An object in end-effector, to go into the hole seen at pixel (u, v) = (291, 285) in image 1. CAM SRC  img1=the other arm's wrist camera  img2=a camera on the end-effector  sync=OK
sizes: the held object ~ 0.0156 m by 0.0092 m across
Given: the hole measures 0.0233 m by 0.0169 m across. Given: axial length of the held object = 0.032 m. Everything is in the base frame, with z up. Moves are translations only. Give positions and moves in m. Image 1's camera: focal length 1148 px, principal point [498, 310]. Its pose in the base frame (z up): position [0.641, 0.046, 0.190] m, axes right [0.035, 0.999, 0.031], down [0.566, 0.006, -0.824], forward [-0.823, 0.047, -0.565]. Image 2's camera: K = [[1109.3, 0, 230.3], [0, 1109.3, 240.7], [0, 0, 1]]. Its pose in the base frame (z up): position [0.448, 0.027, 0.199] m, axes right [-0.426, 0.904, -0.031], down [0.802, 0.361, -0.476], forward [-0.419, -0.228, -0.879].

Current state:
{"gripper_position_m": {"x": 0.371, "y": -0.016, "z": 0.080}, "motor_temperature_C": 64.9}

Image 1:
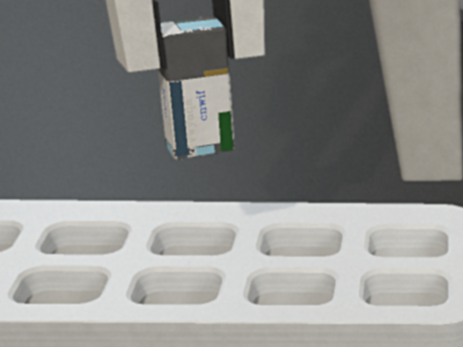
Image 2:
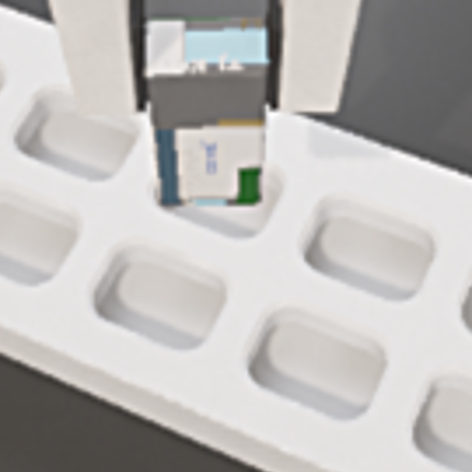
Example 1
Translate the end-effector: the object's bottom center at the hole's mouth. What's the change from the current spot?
{"x": 0.005, "y": 0.021, "z": -0.039}
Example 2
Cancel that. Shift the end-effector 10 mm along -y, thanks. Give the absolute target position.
{"x": 0.371, "y": -0.026, "z": 0.080}
